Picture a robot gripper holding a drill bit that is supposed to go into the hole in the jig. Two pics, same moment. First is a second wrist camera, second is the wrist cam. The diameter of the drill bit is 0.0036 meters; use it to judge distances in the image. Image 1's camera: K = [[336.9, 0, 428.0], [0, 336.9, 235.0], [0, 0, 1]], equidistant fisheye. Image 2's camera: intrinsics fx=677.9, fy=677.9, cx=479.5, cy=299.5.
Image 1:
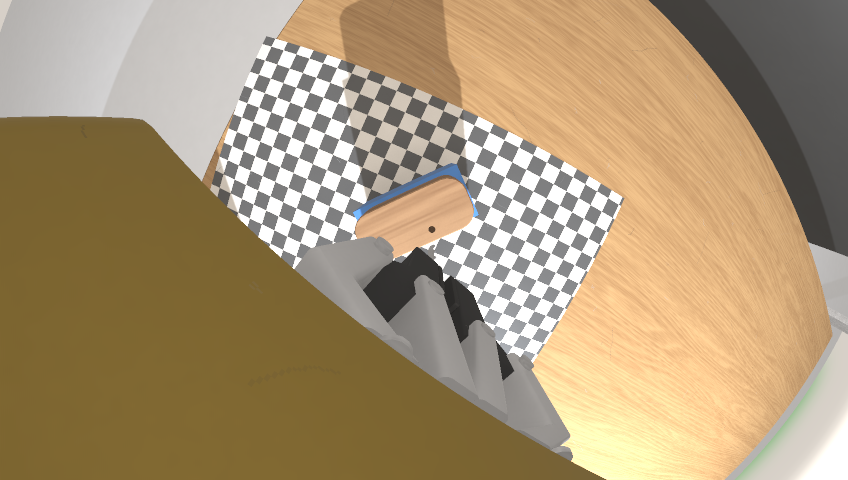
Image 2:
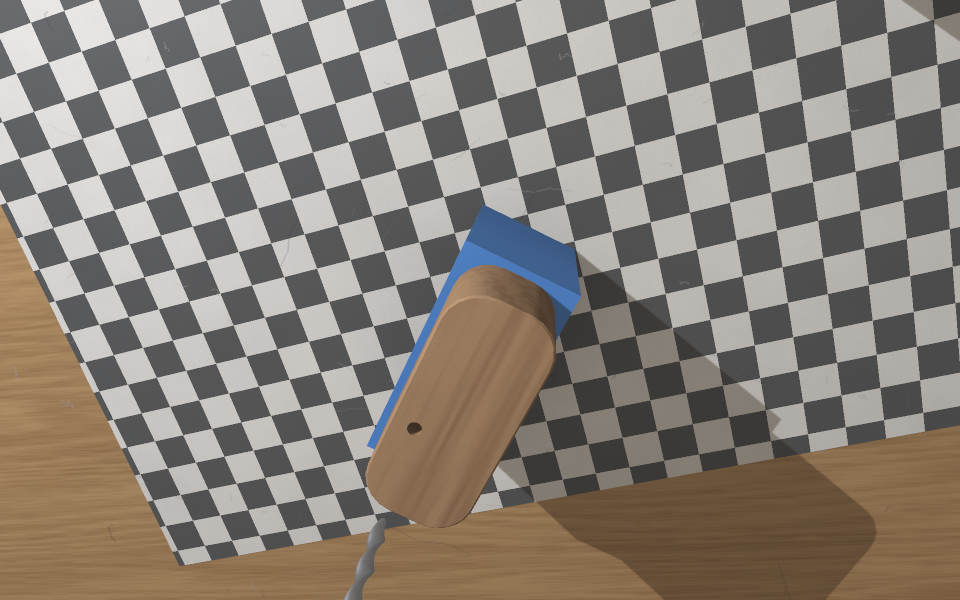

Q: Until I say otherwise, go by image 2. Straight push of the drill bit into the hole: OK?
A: Yes. It's lined up and straight, so guide it straight in.
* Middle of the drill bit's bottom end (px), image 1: (431, 247)
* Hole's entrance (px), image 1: (431, 229)
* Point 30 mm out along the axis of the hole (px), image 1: (432, 242)
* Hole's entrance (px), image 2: (414, 429)
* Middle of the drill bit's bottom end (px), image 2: (381, 524)
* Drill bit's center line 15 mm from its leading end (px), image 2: (363, 574)
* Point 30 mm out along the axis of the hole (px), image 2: (390, 495)
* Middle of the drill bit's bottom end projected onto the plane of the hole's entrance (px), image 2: (416, 428)
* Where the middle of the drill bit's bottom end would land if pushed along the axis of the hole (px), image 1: (431, 228)
